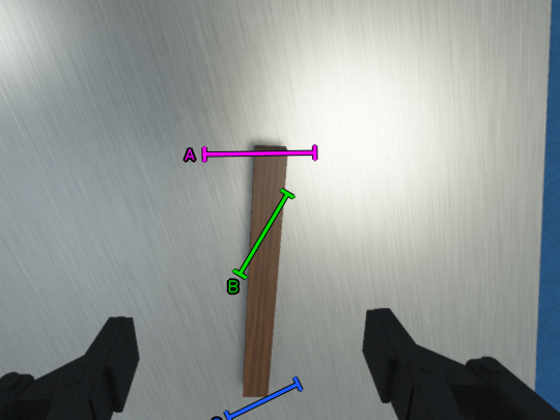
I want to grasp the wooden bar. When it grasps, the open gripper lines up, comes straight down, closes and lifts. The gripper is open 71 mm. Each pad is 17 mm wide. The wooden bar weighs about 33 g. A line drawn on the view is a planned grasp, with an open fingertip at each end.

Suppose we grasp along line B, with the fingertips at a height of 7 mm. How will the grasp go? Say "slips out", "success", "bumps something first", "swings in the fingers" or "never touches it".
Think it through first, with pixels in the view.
Open fingertips: (239, 274) and (287, 193)
Way in: a finger hits the wooden bar at (284, 194).
Answer: bumps something first
